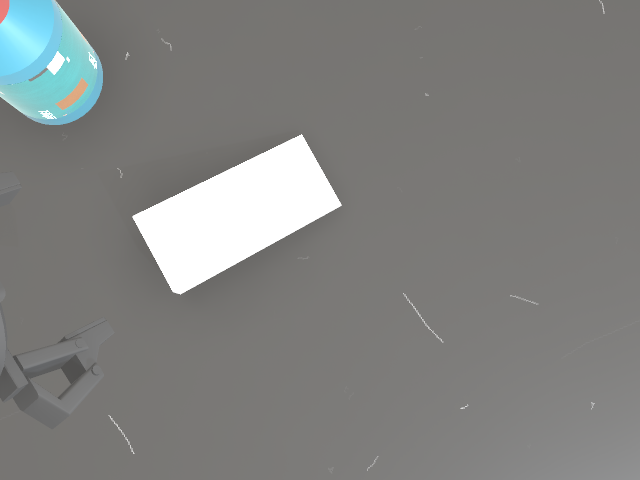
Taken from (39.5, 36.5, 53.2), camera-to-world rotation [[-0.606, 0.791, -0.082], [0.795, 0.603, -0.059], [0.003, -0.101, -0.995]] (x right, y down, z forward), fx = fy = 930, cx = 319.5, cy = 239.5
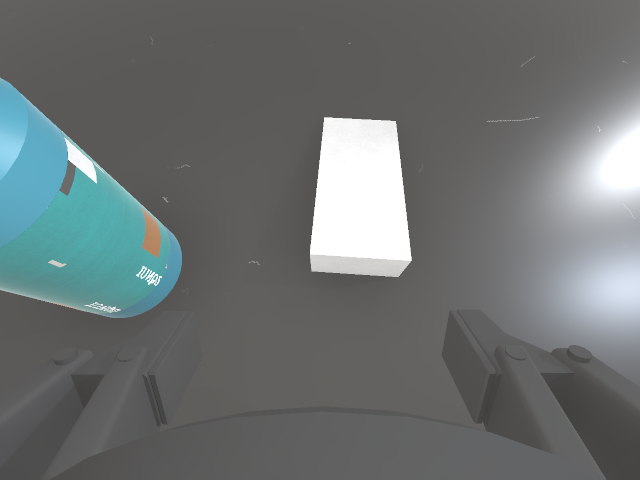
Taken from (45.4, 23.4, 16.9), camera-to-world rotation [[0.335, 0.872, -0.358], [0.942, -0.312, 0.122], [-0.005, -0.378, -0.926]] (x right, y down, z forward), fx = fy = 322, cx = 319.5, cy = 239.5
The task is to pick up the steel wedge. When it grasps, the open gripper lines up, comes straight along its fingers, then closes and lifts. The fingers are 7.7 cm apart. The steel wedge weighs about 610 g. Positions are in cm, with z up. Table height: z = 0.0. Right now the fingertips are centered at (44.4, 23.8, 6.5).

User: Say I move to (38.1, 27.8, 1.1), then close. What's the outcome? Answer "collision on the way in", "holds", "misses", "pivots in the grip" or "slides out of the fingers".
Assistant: holds

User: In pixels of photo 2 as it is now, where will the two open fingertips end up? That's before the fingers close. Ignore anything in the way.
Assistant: (282, 209) and (420, 208)
